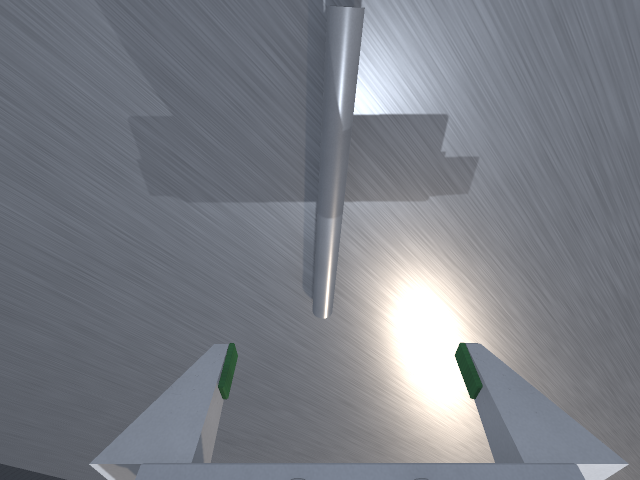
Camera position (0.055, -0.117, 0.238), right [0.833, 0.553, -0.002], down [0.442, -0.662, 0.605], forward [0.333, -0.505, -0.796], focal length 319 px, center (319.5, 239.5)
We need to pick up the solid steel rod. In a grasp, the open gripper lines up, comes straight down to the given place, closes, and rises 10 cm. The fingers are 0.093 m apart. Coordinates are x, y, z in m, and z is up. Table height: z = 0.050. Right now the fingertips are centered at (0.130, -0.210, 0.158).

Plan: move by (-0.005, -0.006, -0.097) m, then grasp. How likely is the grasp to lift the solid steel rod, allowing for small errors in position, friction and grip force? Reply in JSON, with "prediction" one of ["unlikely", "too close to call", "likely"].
{"prediction": "too close to call"}

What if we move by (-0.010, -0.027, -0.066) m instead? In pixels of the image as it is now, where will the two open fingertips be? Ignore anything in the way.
(225, 272) and (375, 271)

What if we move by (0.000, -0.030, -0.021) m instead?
(221, 341) and (398, 341)

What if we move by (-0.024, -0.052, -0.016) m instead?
(159, 355) and (338, 354)

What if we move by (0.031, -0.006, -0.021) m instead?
(294, 338) and (474, 338)

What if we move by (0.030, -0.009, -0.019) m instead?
(290, 343) and (471, 343)

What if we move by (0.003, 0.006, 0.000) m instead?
(248, 344) and (471, 344)

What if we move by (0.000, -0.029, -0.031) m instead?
(226, 325) and (395, 324)

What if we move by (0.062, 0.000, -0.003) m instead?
(352, 384) and (540, 383)
